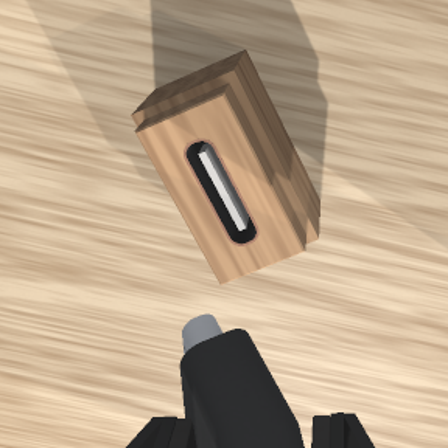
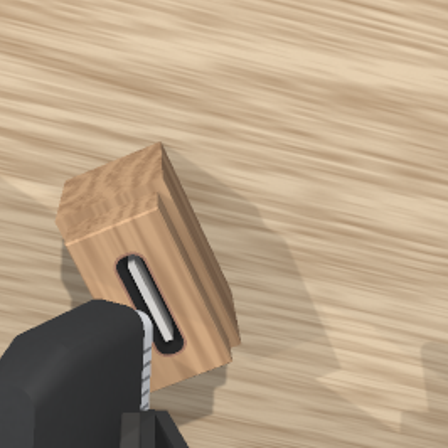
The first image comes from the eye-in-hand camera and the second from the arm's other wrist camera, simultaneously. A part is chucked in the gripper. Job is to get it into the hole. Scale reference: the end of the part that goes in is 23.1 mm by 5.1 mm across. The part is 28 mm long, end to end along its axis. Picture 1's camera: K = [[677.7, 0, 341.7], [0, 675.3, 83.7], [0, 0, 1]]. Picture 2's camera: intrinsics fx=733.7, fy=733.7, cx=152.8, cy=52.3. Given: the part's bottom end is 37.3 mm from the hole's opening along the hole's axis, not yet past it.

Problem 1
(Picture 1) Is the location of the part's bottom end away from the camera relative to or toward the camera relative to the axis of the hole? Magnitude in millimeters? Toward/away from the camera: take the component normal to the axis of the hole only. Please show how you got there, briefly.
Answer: Picture 1: leading end at [201, 367], hole at [221, 193]
Picture 2: leading end at [134, 391], hole at [150, 305]
Let g be the gap along the axis, d the offset away from picture 1's camera, and s the offset to the right in picture 1
s ≈ 5.9 mm
In picture 1 it looks 25.4 mm out along the axis: 0.45 g + 0.89 d - 0.04 s = 25.4
In picture 2 it looks 11.5 mm out along the axis: 0.56 g - 0.78 d - 0.27 s = 11.5
Solving: g = 37.3 mm, d = 10.0 mm
Answer: Away, 10.0 mm
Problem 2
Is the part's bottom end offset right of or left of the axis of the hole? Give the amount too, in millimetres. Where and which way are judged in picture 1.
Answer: Right, 5.9 mm
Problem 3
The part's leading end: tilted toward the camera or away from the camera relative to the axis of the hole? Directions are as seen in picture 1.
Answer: Toward
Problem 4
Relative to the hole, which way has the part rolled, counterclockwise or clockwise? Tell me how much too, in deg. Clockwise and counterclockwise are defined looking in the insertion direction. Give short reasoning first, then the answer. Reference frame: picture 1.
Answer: Across its leading end, its midline runs from [185, 374] to [217, 360]
Matched to the hole, that would run from [187, 377] to [216, 356]
So it's rolled about 23° clockwise
Answer: Clockwise, 23°
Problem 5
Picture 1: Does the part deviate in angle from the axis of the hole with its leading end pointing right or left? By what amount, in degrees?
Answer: Left, 34°
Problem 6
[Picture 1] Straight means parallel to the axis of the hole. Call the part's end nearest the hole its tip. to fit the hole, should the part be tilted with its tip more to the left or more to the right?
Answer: right
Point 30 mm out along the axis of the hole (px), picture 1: [191, 274]
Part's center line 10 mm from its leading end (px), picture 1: [226, 421]
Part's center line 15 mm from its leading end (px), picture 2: [72, 436]
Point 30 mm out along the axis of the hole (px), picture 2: [151, 419]
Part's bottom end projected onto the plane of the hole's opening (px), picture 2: [138, 253]
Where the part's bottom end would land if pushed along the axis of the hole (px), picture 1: [236, 244]
